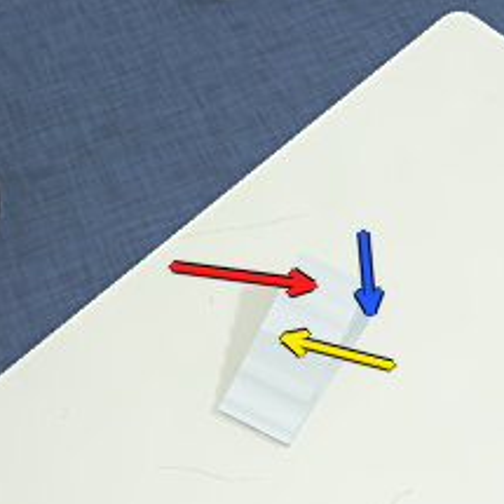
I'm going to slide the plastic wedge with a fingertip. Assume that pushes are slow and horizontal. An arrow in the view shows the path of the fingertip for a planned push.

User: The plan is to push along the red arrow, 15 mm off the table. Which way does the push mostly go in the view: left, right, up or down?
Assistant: right

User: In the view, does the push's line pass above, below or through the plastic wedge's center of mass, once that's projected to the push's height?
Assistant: Above it

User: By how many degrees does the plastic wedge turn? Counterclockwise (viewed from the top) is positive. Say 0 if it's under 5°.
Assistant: -36
